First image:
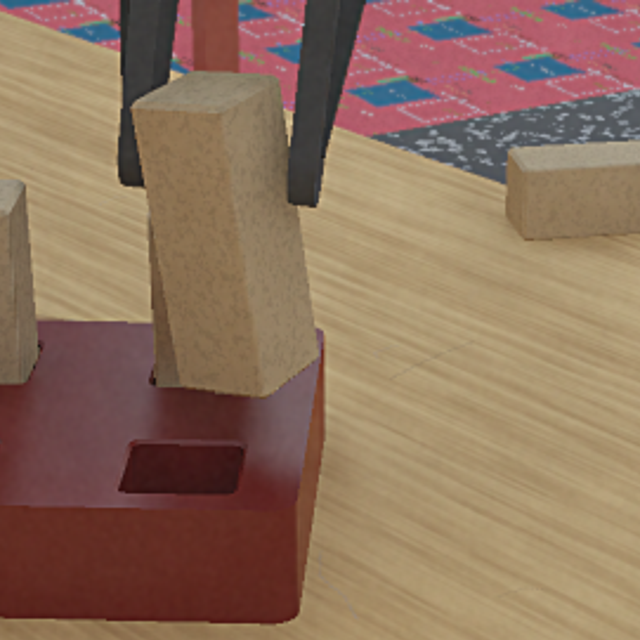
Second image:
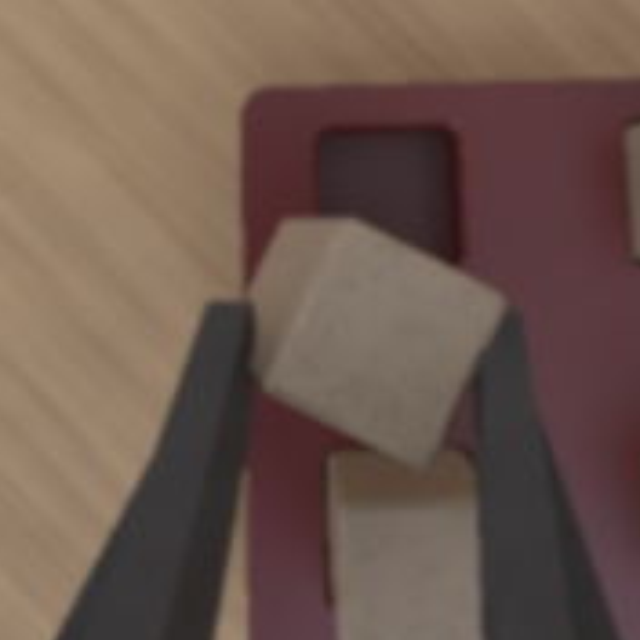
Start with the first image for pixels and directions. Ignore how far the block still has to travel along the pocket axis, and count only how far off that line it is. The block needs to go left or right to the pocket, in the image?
Left

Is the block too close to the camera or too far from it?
Too far

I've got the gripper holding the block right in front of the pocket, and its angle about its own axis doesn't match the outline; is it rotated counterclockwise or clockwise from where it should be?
It's rotated 27.7° clockwise from where it should be.

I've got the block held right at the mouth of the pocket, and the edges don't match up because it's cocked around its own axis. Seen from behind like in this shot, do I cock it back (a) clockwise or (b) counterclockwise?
b

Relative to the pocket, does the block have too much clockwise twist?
Yes.

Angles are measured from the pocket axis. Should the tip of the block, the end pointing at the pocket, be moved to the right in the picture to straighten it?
No

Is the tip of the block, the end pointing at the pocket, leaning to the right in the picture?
Yes

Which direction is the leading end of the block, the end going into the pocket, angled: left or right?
right

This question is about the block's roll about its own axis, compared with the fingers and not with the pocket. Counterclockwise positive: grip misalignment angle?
-24.6°
